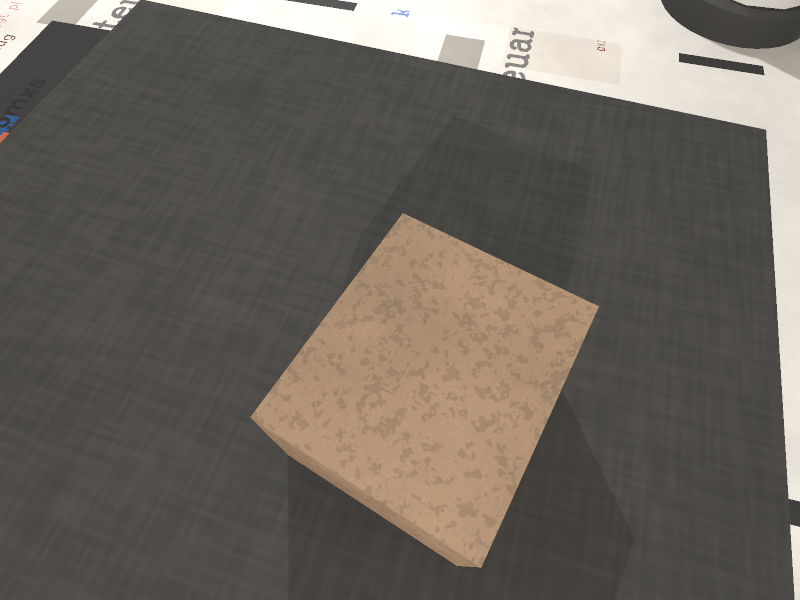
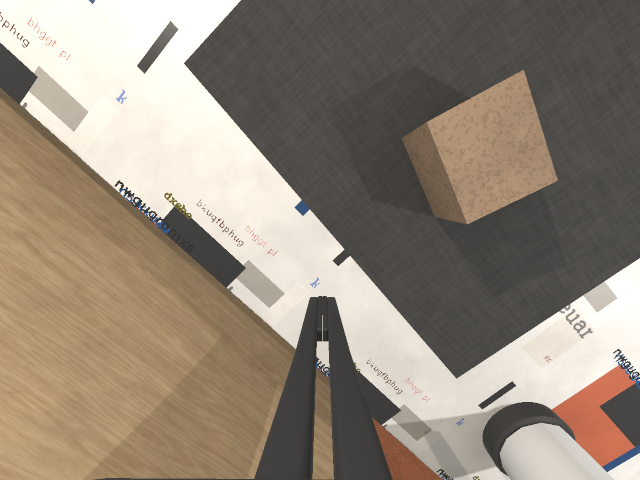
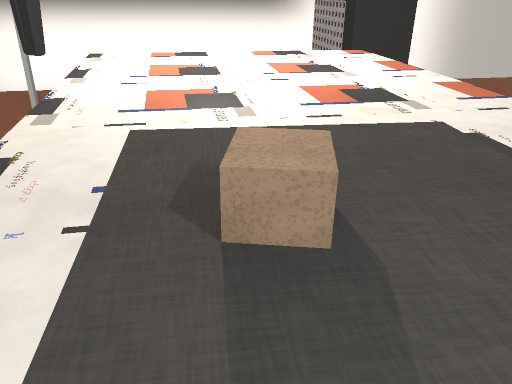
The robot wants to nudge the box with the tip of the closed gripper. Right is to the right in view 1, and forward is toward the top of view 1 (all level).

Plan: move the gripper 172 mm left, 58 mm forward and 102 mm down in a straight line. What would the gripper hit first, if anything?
The box
